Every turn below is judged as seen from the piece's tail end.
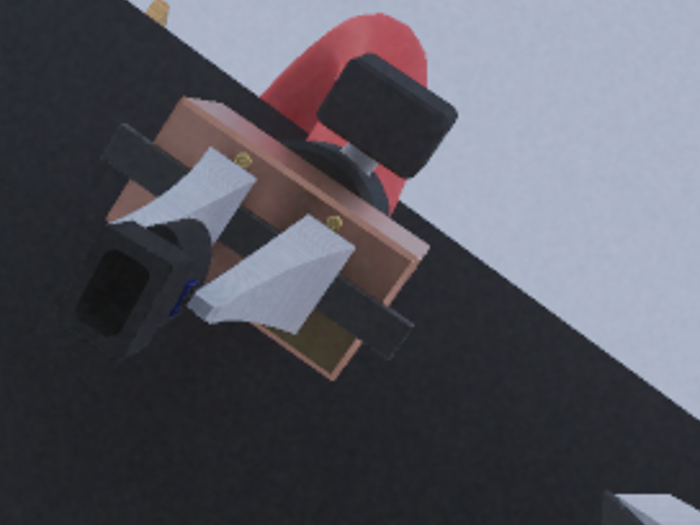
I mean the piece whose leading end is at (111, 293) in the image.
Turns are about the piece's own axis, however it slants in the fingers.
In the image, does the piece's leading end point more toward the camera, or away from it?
toward
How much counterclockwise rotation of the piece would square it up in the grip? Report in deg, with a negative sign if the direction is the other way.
4
